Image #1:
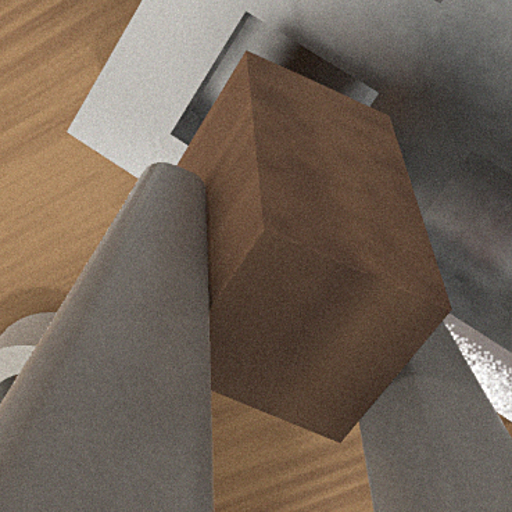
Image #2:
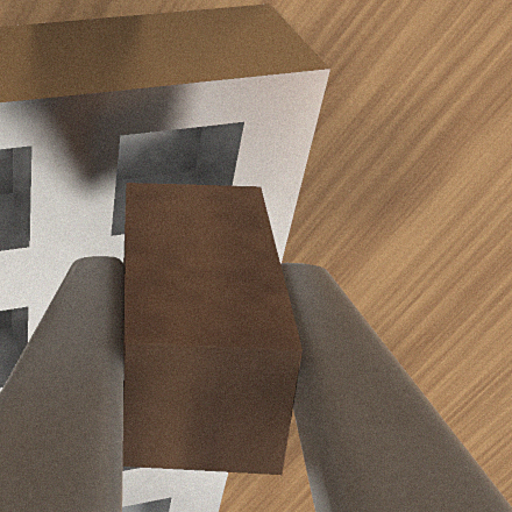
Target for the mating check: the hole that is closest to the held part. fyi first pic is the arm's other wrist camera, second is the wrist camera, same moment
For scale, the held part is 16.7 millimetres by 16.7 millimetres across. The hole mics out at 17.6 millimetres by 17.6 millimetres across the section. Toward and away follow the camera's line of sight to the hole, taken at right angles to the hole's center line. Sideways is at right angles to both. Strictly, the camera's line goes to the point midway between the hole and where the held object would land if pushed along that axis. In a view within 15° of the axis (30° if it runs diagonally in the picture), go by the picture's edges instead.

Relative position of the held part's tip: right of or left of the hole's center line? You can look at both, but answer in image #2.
left
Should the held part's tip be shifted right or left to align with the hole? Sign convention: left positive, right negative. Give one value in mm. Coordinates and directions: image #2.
-2.3
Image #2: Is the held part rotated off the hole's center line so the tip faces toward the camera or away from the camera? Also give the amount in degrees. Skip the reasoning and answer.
away, 16°
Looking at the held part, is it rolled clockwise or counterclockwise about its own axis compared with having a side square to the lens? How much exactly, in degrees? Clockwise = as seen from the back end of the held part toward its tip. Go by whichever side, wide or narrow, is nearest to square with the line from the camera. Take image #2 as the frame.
clockwise, 8°
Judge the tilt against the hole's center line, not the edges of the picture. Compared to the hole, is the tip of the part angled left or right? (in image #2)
Right.
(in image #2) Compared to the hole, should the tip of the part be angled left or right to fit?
Left.
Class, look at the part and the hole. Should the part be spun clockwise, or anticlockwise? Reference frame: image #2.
clockwise
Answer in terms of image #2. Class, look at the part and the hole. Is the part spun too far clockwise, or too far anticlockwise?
anticlockwise
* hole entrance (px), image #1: (271, 114)
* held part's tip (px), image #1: (277, 144)
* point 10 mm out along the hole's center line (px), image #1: (258, 135)
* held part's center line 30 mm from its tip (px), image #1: (303, 336)
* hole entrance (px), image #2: (175, 180)
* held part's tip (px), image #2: (188, 239)
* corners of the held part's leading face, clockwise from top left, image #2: (126, 182), (260, 186), (248, 294), (122, 289)
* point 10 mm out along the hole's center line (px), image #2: (201, 226)
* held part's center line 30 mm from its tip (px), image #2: (206, 406)
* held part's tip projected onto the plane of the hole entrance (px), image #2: (160, 186)
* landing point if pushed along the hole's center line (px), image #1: (290, 119)
